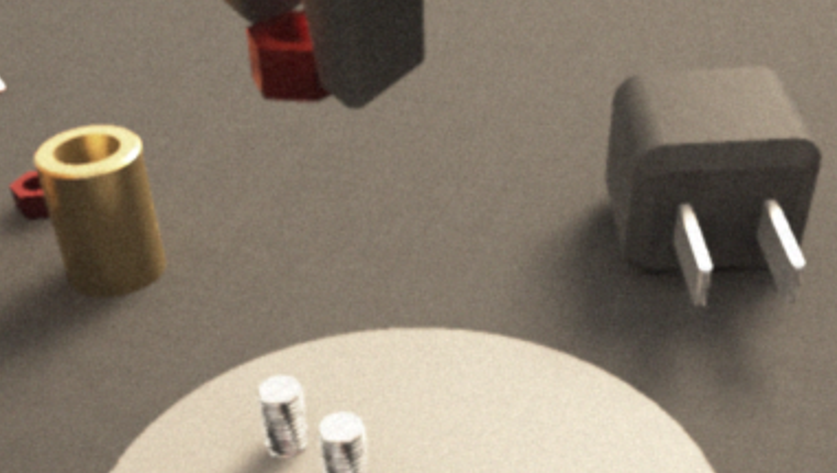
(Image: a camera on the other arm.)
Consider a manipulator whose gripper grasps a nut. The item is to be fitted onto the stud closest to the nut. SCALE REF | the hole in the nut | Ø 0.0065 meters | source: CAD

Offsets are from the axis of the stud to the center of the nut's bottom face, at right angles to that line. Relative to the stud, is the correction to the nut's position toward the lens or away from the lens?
Toward the lens
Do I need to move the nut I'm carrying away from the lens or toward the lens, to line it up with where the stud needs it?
I need to move it toward the lens.
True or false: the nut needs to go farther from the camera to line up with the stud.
False
